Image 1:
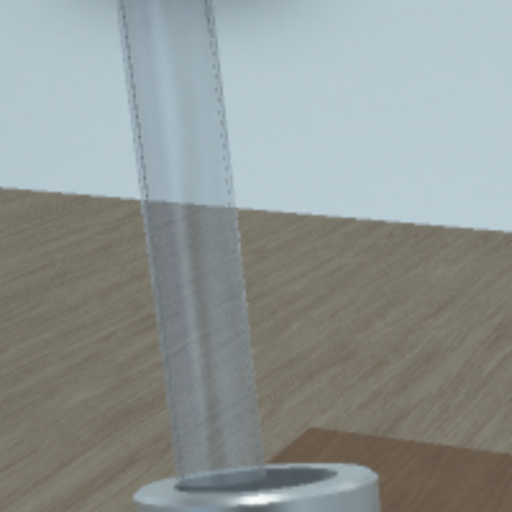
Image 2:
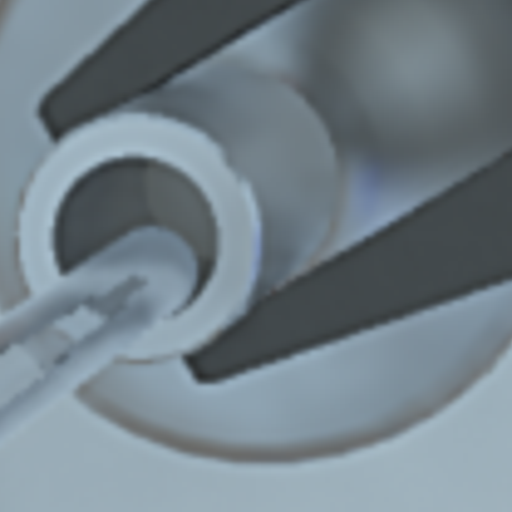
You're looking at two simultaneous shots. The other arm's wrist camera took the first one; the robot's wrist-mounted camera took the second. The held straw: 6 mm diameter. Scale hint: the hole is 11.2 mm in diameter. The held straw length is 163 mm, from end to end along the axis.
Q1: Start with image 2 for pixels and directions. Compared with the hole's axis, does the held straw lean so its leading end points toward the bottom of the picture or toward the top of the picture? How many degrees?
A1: 0.0°
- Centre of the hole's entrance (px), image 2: (135, 240)
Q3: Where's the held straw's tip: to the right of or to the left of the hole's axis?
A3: Right
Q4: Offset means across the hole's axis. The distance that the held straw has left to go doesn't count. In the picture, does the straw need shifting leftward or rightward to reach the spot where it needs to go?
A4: It needs shifting leftward.
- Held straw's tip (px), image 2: (152, 272)
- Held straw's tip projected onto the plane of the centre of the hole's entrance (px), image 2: (153, 271)
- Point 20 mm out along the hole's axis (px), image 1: (222, 174)
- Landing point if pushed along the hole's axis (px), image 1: (222, 482)
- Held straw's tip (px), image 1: (221, 479)
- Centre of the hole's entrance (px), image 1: (257, 479)
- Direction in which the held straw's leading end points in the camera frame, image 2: [0.31, -0.22, 0.92]
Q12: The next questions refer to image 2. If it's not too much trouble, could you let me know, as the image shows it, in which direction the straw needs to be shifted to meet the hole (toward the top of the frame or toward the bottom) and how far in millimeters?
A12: Toward the top of the frame, 2.0 mm
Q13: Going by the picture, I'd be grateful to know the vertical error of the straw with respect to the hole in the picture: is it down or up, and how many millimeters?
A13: Down, 2.0 mm
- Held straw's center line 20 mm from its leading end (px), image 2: (86, 319)
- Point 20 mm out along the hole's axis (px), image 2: (67, 285)
